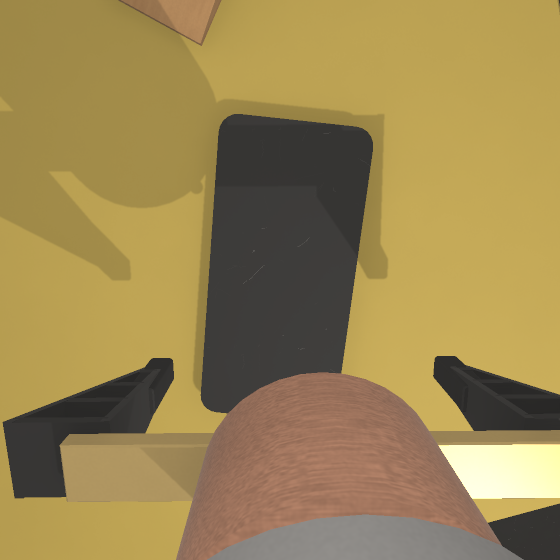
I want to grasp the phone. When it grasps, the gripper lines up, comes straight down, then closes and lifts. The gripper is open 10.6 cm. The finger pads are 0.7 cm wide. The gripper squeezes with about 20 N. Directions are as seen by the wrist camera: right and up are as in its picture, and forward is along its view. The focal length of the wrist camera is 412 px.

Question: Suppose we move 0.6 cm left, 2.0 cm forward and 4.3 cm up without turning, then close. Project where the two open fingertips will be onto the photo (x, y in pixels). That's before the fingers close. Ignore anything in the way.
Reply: (171, 265) and (403, 263)

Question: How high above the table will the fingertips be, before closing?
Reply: 1.5 cm

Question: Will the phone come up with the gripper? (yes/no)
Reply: no
